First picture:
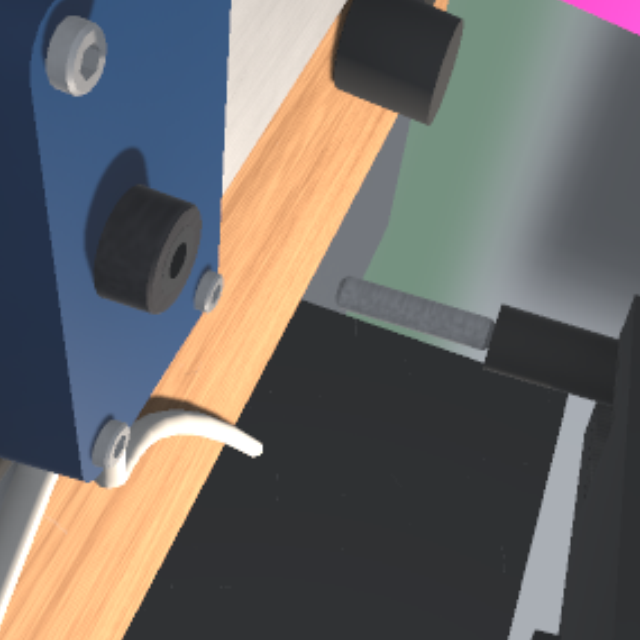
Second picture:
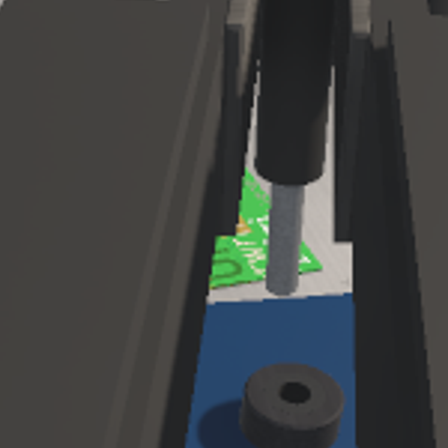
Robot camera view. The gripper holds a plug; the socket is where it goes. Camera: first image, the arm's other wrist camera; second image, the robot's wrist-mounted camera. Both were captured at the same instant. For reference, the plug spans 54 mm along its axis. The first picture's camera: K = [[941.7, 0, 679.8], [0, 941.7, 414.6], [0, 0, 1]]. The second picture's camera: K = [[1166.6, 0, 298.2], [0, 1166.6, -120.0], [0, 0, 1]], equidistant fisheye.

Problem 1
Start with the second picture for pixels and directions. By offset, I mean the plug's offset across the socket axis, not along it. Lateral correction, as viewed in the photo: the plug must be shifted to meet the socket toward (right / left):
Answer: Right

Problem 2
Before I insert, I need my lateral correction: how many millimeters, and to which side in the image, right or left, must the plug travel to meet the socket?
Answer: 4 mm, right

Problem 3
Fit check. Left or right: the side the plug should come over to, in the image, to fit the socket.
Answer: Right

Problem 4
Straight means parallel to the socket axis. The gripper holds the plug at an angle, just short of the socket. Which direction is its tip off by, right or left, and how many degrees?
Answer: Right, 4 degrees

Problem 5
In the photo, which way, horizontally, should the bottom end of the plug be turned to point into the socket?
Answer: Left

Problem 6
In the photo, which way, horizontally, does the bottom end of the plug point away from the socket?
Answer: Right

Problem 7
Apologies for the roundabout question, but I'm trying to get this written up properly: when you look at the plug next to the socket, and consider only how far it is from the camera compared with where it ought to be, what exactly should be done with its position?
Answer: Move it farther from the camera

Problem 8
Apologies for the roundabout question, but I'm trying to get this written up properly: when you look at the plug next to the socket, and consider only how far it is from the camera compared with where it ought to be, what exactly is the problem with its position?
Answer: It's too close to the camera

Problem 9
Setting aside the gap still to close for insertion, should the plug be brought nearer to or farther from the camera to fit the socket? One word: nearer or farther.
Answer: farther
